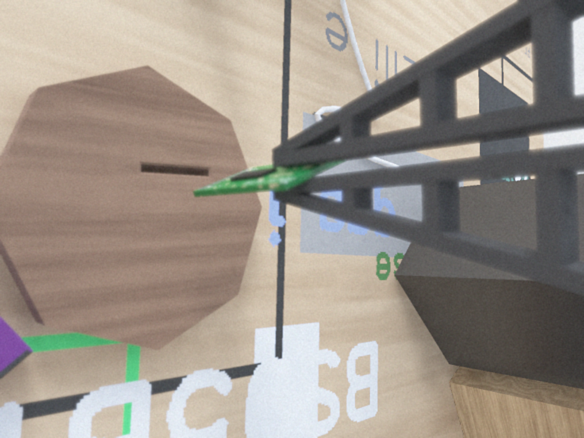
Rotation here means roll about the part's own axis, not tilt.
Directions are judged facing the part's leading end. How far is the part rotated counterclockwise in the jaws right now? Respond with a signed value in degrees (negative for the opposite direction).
-21.3
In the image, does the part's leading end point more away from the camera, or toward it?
Away
